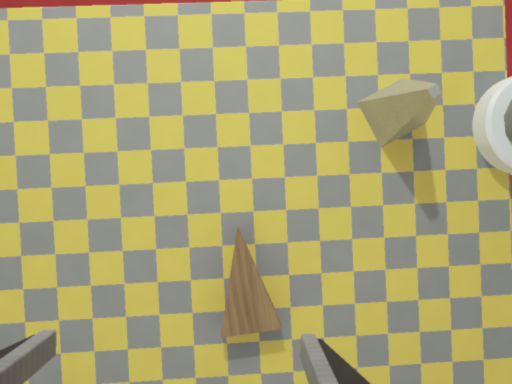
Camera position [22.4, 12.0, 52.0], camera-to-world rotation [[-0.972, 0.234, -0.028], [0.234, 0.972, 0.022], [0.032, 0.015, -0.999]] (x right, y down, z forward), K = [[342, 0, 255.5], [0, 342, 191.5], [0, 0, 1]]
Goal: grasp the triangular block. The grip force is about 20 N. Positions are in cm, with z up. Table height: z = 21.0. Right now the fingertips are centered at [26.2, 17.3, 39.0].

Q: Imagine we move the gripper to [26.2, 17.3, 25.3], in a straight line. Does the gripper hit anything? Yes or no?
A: No

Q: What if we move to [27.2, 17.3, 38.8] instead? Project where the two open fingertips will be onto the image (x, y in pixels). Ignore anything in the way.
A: [32, 347] and [274, 350]

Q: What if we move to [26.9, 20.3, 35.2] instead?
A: [100, 371] and [288, 373]

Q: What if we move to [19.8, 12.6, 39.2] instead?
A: [191, 181] and [434, 189]
